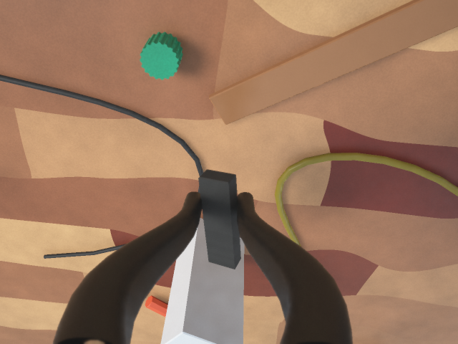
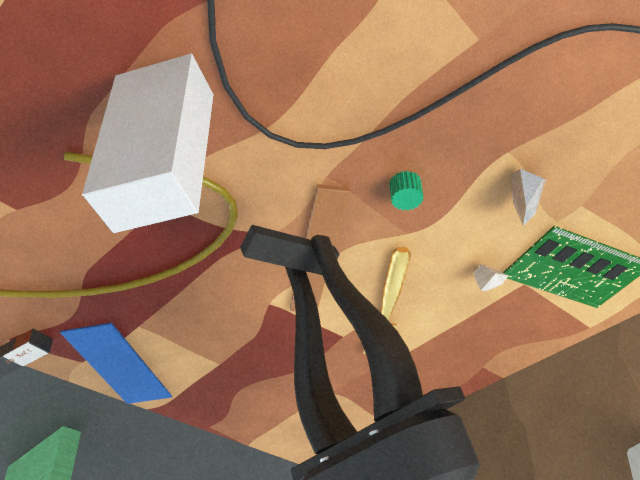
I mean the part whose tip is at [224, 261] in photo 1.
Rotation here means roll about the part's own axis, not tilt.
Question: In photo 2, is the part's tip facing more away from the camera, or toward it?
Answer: toward
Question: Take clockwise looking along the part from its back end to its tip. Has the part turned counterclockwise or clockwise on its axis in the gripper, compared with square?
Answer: clockwise
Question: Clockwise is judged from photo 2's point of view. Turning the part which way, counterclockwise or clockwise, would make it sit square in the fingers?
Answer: clockwise
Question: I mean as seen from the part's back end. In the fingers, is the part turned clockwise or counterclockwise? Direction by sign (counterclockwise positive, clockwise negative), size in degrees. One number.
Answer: -23
